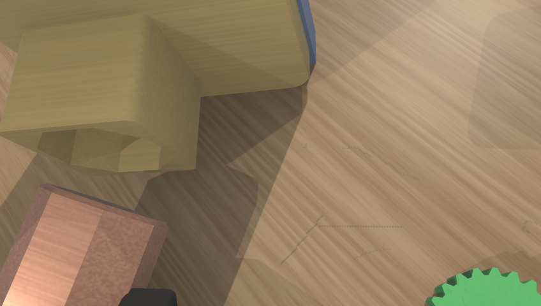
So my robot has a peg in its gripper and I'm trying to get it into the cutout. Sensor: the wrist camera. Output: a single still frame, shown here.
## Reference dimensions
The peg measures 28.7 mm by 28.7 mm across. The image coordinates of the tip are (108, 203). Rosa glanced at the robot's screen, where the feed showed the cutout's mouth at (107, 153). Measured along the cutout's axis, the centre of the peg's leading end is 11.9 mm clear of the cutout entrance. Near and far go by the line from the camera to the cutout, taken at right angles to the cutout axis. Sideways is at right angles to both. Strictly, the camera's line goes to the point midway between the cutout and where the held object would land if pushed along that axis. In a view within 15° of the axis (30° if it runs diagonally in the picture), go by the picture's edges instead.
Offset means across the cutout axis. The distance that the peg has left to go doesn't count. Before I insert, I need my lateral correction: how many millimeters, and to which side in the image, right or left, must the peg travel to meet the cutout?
2 mm, left
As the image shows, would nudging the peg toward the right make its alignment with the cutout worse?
Yes
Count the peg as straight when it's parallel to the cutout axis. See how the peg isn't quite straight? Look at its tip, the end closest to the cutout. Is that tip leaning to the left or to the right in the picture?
Right
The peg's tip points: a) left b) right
b
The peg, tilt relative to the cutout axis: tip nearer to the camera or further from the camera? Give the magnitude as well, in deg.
nearer, 14°
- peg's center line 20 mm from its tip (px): (74, 286)
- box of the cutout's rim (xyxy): [37, 128, 171, 171]
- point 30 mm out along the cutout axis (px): (88, 281)
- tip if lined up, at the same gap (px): (99, 201)
